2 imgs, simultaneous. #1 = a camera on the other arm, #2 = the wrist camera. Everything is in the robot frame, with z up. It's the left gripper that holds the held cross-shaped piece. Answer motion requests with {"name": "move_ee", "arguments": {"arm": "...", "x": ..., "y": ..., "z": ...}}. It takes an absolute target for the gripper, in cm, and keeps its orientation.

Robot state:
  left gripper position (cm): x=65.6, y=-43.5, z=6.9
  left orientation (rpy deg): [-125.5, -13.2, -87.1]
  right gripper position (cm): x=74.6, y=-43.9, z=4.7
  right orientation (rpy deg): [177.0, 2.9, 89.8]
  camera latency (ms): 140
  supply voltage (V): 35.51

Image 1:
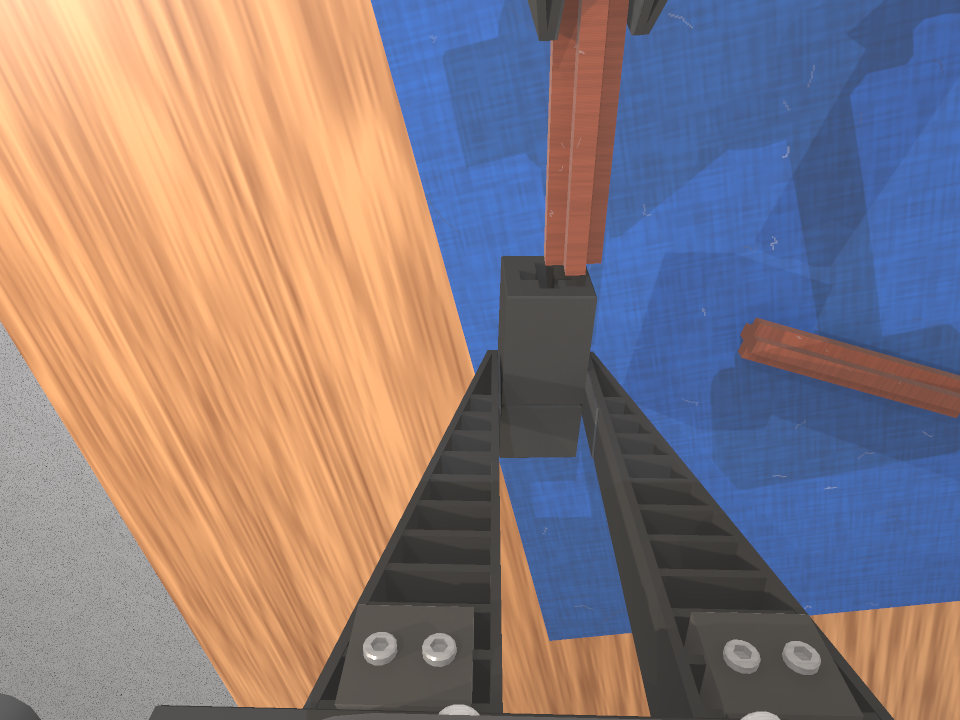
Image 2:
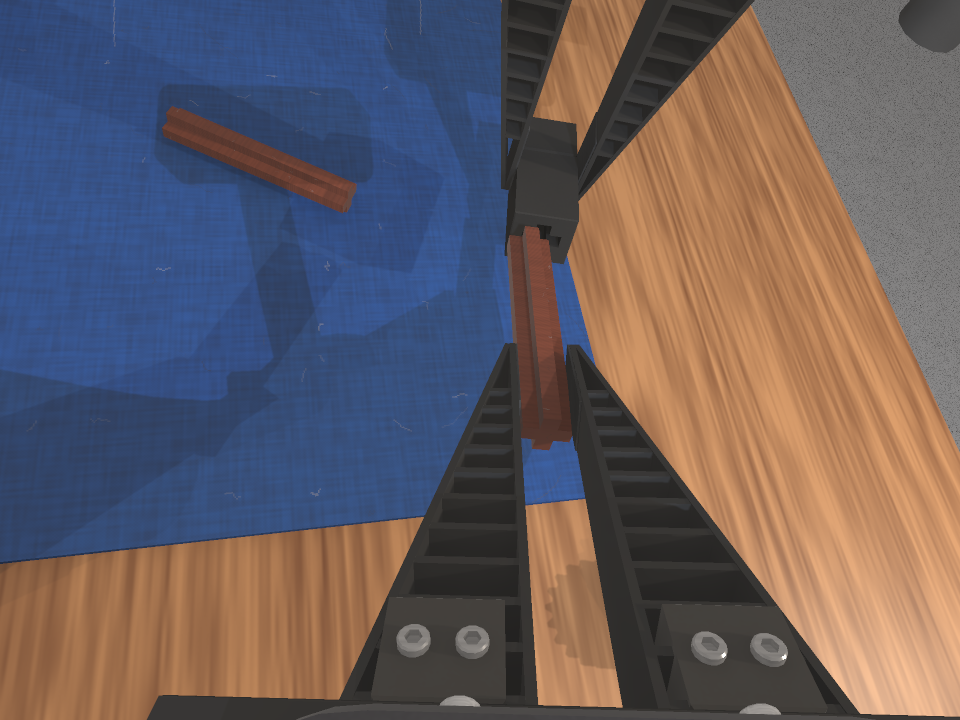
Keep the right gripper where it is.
{"name": "move_ee", "arguments": {"arm": "right", "x": 74.6, "y": -43.9, "z": 4.7}}

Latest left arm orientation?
[-125.5, -13.2, -87.1]
